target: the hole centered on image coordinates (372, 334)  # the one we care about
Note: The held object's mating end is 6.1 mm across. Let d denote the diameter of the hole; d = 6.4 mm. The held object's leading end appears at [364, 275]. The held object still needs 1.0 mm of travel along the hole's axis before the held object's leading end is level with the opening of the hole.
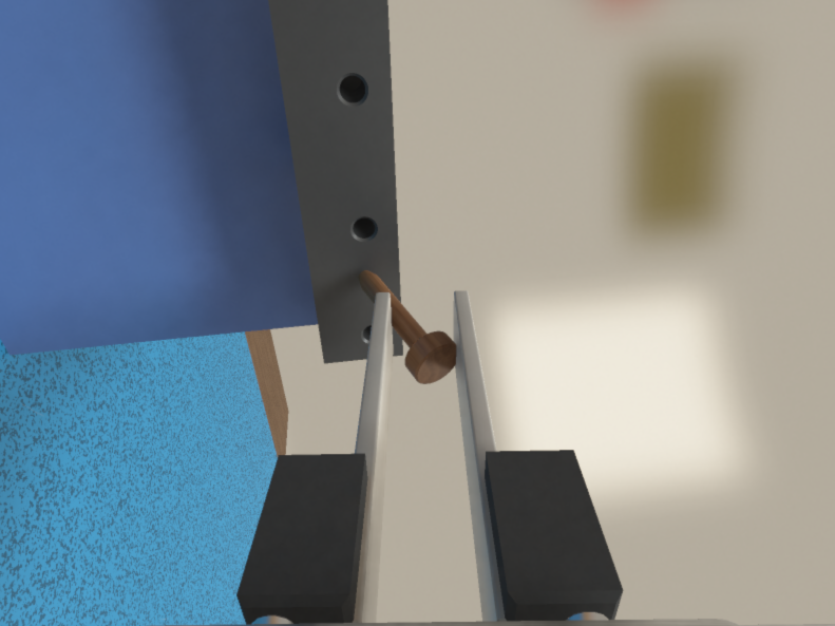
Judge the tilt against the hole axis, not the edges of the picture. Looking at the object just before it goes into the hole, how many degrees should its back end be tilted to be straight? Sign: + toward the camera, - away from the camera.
+13°
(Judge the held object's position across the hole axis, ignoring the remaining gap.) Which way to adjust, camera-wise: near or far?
Far.
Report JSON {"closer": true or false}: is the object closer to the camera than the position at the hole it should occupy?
{"closer": true}
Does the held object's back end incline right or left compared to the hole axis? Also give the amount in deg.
23 degrees right
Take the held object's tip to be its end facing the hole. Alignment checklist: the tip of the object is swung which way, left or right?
left
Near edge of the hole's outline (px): [371, 326]
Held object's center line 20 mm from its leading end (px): [398, 316]
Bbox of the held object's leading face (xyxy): [358, 270, 369, 281]
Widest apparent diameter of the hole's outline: 20 px
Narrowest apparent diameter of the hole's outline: 16 px
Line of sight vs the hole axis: 36 degrees
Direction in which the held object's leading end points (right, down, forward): [-0.53, -0.62, 0.59]
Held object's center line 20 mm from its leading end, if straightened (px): [368, 312]
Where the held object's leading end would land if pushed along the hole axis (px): [363, 273]
